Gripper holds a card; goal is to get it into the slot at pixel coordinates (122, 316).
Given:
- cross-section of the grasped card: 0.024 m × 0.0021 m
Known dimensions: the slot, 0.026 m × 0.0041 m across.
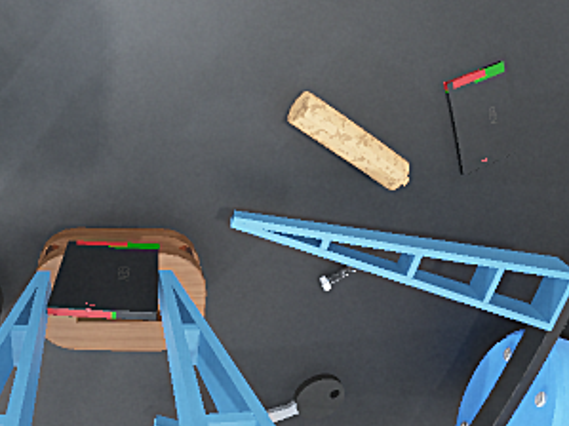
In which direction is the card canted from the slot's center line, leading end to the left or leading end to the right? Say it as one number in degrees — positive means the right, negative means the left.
4
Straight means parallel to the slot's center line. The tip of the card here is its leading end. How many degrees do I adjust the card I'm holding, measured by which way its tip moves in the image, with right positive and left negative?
-4°
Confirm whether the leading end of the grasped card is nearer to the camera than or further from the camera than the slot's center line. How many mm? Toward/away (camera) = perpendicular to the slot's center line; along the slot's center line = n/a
Nearer, 24.7 mm
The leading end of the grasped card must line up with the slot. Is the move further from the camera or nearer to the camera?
Further
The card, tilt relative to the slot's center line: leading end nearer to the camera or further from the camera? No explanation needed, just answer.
Nearer
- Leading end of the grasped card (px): (113, 245)
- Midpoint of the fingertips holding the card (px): (104, 283)
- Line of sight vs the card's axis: 28°
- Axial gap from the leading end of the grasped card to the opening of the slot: 4.6 mm
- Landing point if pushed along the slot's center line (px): (113, 238)
